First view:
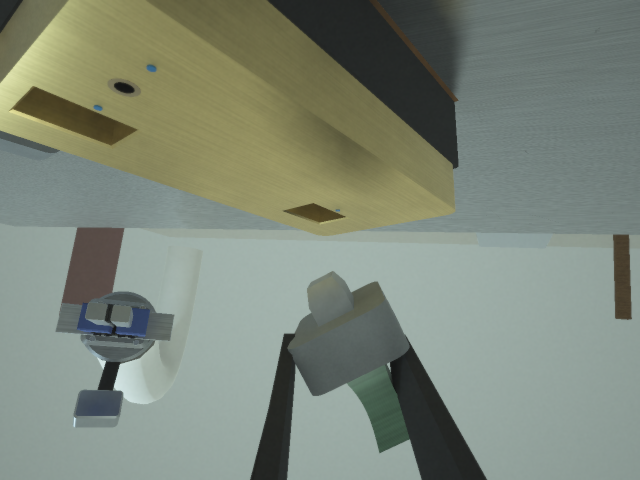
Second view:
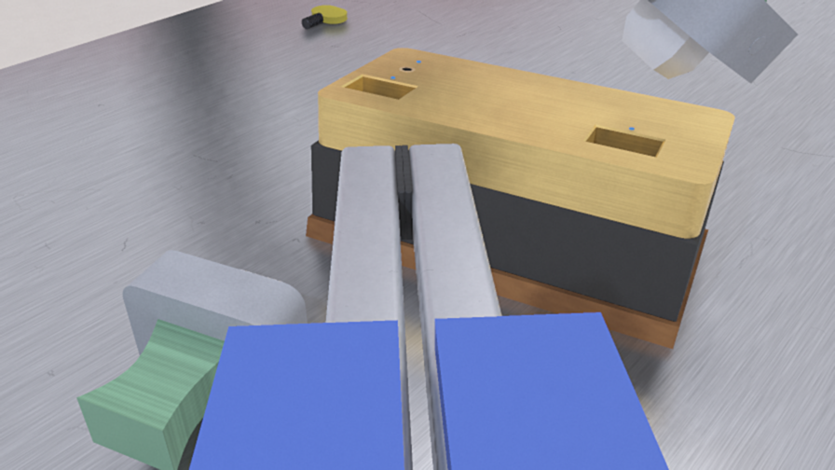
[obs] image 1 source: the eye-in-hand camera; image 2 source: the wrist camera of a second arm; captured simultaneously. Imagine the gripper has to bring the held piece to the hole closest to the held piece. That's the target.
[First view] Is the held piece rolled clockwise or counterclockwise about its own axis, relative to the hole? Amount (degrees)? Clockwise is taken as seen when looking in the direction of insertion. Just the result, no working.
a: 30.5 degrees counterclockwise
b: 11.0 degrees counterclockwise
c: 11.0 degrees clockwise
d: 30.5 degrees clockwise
d
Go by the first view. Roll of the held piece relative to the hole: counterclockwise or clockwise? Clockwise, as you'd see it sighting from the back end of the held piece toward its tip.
Clockwise
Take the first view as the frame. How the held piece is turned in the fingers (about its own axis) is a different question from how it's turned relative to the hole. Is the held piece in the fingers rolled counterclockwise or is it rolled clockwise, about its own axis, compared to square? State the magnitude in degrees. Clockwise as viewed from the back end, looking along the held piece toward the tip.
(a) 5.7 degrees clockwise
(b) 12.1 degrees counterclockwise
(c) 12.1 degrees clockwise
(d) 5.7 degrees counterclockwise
d
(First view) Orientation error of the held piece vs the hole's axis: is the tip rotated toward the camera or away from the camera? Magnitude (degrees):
Toward, 14.7 degrees
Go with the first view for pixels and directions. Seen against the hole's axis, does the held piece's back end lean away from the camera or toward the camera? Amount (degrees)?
Away, 14.7 degrees
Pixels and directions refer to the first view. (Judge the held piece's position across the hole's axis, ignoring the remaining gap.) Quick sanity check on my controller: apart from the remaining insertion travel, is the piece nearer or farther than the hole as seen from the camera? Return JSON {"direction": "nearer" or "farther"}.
{"direction": "nearer"}
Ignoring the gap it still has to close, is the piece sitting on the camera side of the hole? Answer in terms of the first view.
Yes
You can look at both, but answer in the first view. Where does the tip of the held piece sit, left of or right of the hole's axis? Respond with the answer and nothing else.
Right
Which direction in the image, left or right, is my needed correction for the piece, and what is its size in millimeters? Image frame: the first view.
Left, 2.4 mm
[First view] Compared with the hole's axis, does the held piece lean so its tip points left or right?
Left
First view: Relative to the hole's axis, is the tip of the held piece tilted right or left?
Left
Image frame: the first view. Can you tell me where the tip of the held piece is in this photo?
[320, 279]
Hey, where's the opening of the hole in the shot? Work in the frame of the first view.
[316, 214]
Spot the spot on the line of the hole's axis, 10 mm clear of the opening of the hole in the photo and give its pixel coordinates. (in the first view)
[316, 235]
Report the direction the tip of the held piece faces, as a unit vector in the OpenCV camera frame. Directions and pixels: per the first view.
[-0.47, -0.88, -0.01]
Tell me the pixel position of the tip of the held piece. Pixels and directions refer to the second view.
[645, 59]
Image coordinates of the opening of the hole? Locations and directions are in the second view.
[624, 140]
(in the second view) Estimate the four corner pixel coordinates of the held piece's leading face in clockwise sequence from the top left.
[621, 40], [637, 50], [668, 79], [653, 69]
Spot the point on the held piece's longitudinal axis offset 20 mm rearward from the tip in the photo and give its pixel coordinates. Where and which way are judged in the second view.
[686, 12]
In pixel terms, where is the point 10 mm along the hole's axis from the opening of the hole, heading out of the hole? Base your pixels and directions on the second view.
[630, 114]
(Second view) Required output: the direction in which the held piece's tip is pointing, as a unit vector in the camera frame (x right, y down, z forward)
[-0.58, 0.70, 0.41]
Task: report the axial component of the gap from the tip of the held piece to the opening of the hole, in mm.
29.8 mm
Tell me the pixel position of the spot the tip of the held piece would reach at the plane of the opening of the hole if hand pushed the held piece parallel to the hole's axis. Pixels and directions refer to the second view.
[628, 138]
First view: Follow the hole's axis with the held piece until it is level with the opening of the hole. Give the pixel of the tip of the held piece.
[321, 214]
